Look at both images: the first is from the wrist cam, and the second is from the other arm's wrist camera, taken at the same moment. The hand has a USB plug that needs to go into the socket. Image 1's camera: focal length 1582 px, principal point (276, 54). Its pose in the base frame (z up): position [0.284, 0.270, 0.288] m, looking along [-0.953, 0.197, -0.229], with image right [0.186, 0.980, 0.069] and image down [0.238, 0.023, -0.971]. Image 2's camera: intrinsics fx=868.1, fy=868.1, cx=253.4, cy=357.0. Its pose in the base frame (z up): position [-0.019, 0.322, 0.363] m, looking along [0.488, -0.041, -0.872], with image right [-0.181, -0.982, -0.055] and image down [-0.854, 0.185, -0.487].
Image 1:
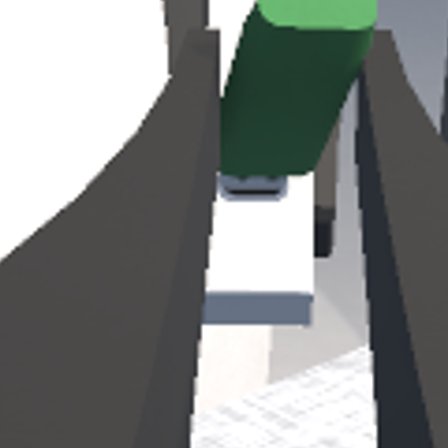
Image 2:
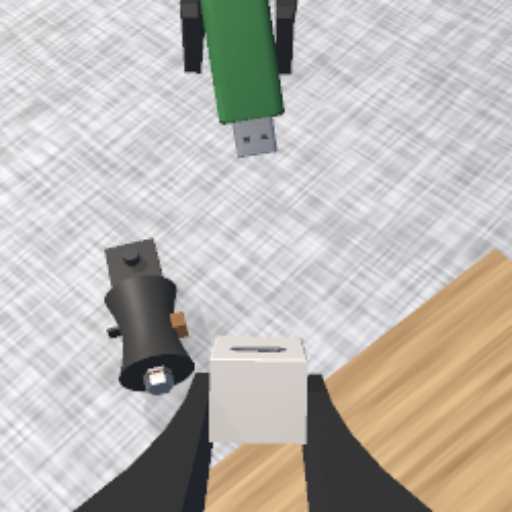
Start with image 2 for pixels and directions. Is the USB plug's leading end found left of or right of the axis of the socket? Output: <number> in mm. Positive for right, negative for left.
-1
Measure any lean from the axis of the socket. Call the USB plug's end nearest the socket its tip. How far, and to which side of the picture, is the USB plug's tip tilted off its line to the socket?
9.6° to the right
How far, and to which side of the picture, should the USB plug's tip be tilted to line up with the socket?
9.6° to the left
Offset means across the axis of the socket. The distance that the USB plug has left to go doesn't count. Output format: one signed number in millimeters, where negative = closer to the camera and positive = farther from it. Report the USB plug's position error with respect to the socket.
14
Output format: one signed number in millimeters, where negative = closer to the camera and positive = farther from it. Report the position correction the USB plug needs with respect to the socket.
-14
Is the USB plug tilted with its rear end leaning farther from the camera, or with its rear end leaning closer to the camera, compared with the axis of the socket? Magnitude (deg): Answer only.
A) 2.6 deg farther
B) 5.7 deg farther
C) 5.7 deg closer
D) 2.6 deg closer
D
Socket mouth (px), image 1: (252, 185)
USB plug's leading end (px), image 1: (252, 180)
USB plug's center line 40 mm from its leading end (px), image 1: (313, 18)
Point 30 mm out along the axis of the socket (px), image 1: (249, 100)
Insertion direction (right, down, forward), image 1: [0.00, 0.44, 0.90]
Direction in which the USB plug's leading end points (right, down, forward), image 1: [-0.17, 0.48, 0.86]
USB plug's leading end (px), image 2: (257, 154)
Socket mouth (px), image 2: (258, 349)
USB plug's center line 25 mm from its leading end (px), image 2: (238, 26)
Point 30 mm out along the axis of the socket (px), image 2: (261, 193)
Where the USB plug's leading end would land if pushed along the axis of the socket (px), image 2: (254, 337)
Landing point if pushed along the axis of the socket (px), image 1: (256, 278)
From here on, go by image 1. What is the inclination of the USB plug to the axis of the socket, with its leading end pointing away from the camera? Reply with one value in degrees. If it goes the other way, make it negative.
-2.1
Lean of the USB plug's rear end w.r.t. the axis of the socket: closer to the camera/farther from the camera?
Farther
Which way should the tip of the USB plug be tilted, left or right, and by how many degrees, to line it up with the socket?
Right, 9.7 degrees
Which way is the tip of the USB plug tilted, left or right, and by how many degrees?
Left, 9.7 degrees
